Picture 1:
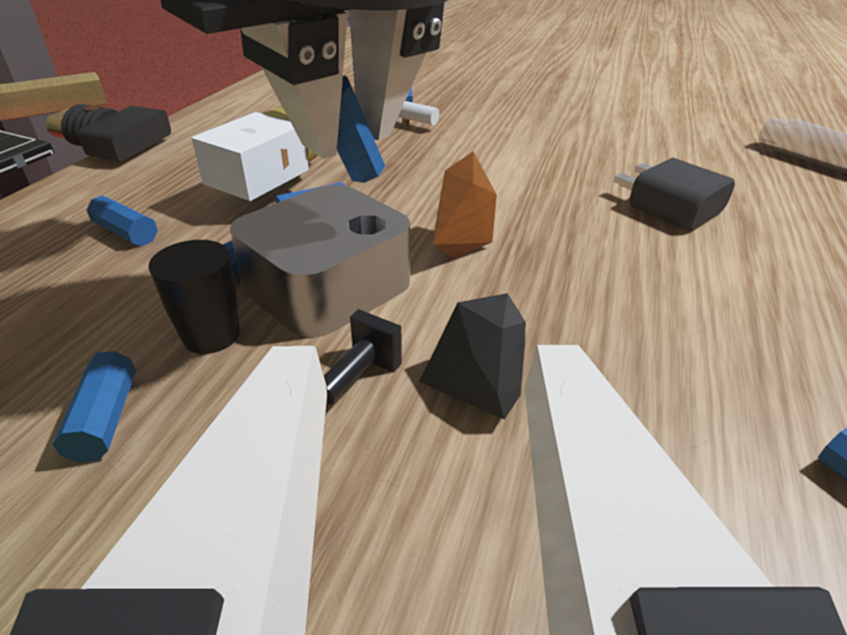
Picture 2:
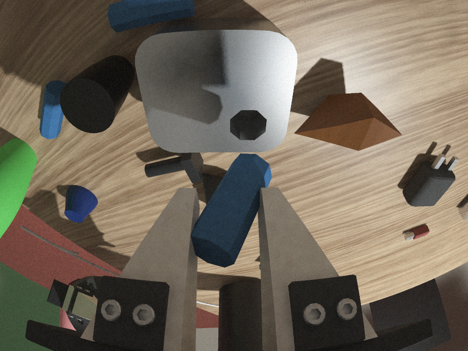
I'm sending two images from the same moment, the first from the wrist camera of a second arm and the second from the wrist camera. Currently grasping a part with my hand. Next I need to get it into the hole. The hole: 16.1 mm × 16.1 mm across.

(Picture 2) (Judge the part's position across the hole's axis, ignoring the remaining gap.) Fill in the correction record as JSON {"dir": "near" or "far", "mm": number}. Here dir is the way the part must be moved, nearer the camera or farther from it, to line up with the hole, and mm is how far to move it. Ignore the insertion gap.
{"dir": "near", "mm": 2}

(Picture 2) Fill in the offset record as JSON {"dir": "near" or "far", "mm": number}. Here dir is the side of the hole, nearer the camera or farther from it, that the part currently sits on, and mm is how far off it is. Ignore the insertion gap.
{"dir": "far", "mm": 2}

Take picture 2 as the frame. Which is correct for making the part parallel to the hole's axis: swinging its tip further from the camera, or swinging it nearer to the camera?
nearer

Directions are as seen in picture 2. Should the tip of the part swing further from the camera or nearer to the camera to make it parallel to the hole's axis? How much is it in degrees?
4° nearer

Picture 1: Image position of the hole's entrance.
[366, 224]

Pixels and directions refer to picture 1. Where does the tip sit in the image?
[366, 169]

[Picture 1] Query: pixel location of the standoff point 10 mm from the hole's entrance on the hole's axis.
[365, 203]

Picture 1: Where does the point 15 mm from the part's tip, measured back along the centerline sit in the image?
[352, 138]

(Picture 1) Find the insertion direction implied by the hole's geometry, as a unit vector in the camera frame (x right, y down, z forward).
[-0.02, 0.78, 0.63]

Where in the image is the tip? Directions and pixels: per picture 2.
[252, 169]

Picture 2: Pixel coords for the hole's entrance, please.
[248, 125]

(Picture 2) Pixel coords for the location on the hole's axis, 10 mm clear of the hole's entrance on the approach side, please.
[249, 139]

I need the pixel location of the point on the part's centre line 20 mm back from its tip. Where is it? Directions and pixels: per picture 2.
[231, 209]

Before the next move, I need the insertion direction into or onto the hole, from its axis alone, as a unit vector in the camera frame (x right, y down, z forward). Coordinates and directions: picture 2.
[0.00, -0.72, 0.70]

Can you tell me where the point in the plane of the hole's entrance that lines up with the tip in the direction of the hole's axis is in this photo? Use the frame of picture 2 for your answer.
[247, 129]

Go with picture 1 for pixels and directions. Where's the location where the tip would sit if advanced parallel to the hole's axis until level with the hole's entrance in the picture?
[369, 226]

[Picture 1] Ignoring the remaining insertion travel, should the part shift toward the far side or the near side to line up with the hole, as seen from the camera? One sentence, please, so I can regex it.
It should shift toward the far side.

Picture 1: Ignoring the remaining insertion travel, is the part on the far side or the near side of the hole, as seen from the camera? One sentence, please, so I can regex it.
It is on the near side.
